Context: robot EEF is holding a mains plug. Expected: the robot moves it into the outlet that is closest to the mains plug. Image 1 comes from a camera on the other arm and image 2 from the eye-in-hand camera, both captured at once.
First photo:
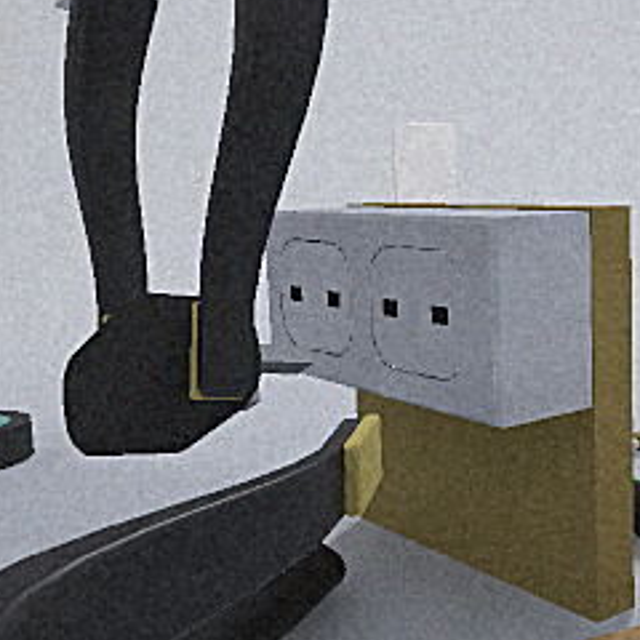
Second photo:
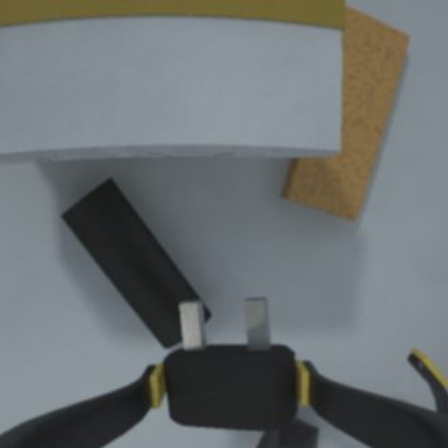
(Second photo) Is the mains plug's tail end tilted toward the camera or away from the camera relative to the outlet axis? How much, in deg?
10° toward
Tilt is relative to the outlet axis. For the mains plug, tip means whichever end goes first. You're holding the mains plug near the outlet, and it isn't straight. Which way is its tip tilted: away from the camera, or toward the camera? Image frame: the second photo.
away
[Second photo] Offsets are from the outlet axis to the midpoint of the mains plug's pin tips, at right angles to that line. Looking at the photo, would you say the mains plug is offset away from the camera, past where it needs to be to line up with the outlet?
Yes
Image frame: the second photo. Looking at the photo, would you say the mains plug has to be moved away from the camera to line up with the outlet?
No
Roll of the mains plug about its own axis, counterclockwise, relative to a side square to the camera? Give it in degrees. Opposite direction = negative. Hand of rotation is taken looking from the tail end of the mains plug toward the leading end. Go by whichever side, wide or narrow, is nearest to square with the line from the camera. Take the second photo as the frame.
+23
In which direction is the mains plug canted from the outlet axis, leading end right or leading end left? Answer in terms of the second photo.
left
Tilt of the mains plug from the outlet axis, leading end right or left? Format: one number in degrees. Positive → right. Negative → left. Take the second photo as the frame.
-6
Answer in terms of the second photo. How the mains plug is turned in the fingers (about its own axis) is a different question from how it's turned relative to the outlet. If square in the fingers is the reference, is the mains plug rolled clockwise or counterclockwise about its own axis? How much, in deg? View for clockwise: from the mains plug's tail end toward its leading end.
22° counterclockwise
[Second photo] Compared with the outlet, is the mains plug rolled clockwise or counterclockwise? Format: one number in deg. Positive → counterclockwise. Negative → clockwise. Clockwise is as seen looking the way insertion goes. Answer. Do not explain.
+30
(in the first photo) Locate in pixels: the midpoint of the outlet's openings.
(414, 311)
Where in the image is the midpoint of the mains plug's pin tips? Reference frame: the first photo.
(279, 379)
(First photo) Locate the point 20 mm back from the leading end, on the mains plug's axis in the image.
(195, 378)
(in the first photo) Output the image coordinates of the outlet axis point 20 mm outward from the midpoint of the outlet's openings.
(347, 320)
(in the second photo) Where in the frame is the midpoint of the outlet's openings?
(191, 154)
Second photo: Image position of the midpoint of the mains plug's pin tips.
(222, 299)
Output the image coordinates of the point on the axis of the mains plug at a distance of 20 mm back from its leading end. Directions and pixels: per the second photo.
(228, 361)
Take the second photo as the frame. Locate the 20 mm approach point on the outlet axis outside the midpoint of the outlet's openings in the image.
(190, 225)
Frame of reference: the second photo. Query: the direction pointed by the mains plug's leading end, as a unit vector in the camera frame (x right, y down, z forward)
[-0.09, -0.98, -0.15]
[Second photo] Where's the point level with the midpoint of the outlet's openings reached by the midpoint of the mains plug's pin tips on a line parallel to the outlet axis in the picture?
(223, 155)
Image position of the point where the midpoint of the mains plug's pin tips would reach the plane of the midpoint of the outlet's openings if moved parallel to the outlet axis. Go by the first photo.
(439, 352)
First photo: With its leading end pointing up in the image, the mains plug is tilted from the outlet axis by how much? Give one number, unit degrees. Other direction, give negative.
-10
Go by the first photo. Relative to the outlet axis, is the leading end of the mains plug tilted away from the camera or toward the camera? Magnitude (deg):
6° away
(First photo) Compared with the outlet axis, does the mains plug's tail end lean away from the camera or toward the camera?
toward
